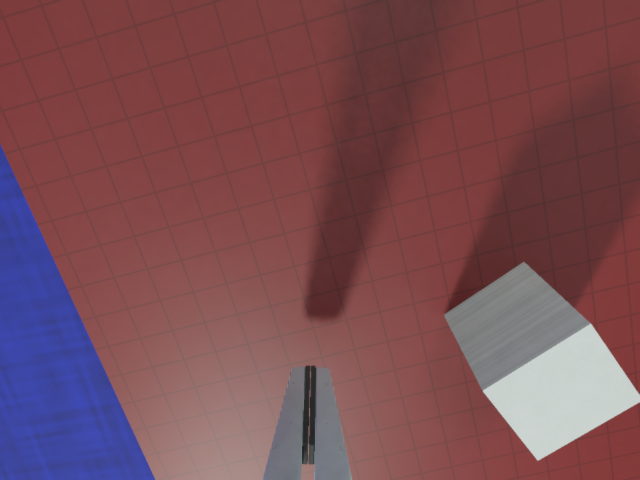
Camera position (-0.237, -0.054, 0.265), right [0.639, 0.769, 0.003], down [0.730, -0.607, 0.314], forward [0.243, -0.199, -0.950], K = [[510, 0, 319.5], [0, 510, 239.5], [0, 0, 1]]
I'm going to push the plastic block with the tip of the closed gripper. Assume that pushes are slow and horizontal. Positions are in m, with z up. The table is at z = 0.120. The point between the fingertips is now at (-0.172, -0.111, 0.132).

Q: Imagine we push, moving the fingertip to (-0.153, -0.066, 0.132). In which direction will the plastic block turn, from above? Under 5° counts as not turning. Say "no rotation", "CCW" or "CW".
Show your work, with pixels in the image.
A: The push goes from (310, 373) to (471, 332).
In the image, it goes mostly right.
The center of mass is at (530, 352). Projected to the push's height, it's at (519, 337).
The push's line passes above the center of mass.
Pushing right, above the center of mass, turns it clockwise.
Answer: CW

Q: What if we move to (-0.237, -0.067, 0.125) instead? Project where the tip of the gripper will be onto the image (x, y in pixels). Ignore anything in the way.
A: (280, 104)

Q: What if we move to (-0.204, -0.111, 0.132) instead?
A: (238, 299)
